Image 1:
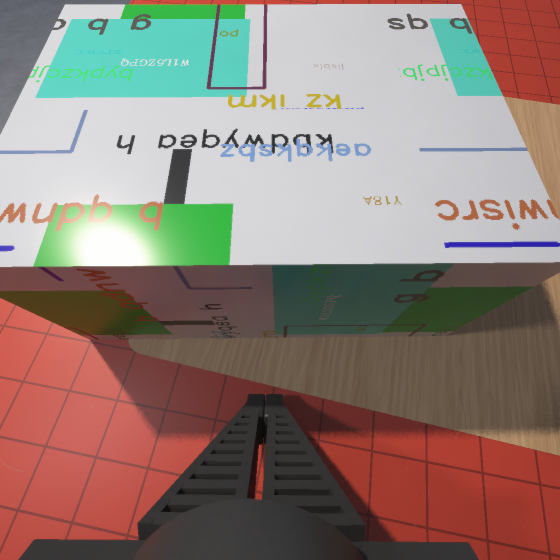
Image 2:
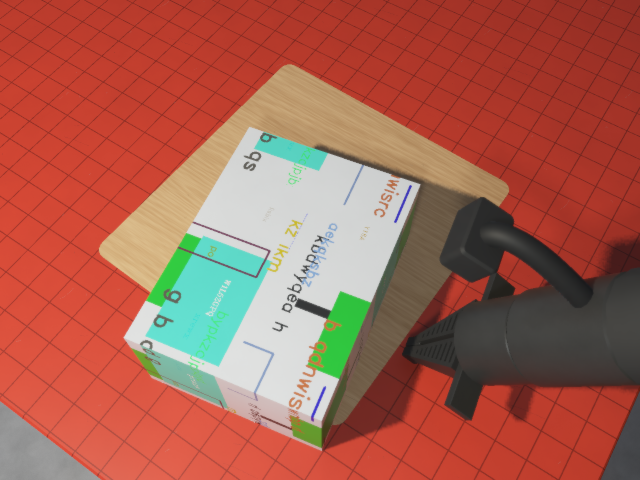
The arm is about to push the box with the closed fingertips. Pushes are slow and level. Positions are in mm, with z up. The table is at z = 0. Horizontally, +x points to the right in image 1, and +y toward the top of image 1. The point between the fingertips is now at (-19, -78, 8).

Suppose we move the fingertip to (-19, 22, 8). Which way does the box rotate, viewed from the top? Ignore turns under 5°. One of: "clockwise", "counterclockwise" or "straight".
straight
